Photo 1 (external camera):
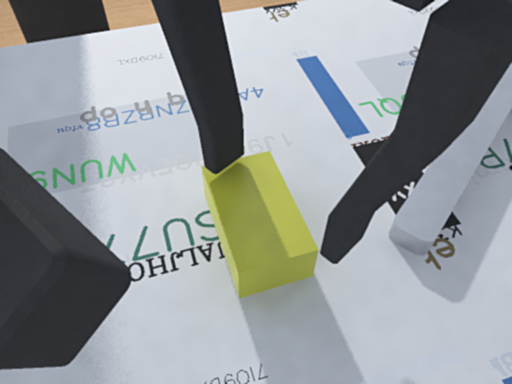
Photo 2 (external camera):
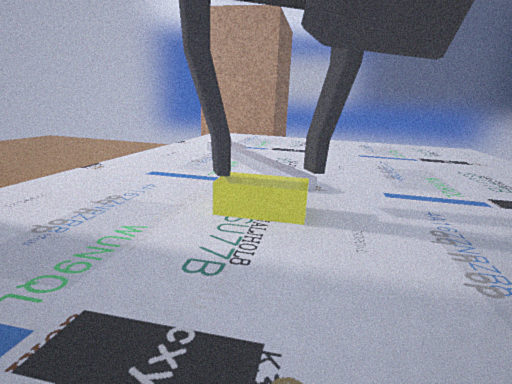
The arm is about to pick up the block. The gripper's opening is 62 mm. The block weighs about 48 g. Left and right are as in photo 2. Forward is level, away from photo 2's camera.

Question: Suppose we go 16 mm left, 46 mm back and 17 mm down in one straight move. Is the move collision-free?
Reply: No.
